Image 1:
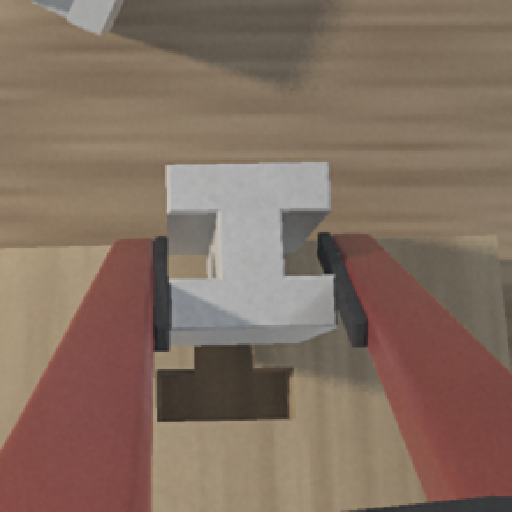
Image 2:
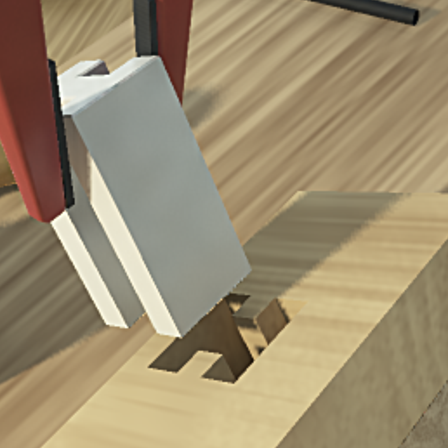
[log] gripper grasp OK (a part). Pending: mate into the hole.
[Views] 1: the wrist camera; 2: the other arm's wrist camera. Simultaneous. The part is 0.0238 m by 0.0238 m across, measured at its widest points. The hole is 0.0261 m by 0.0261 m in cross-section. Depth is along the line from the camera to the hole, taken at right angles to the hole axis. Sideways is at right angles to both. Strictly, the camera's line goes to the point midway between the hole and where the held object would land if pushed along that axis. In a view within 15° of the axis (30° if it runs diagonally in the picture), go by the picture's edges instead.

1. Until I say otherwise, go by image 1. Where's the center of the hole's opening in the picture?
[223, 349]

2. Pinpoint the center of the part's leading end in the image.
[232, 279]

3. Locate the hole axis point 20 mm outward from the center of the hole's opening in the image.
[224, 342]

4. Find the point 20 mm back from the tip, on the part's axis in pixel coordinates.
[238, 267]

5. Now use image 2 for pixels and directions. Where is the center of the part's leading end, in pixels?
[179, 299]

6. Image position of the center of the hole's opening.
[227, 334]

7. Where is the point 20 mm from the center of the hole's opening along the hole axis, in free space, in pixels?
[186, 258]

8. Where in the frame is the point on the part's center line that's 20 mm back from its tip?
[141, 220]

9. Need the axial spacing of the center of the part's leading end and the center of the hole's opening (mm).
7

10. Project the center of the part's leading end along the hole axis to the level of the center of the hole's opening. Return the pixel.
[192, 323]

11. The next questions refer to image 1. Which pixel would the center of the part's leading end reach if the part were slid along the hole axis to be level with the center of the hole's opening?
[231, 283]

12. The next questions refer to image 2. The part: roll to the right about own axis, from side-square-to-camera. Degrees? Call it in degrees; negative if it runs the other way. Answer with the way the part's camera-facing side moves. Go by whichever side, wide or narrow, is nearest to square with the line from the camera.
35

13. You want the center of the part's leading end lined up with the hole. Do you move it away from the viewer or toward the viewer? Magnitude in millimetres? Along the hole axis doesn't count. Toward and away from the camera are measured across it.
11 mm toward

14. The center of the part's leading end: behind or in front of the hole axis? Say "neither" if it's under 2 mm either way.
behind

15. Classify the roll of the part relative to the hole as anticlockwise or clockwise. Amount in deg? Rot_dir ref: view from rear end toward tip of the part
0°

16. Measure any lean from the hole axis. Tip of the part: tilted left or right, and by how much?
Left by 2°
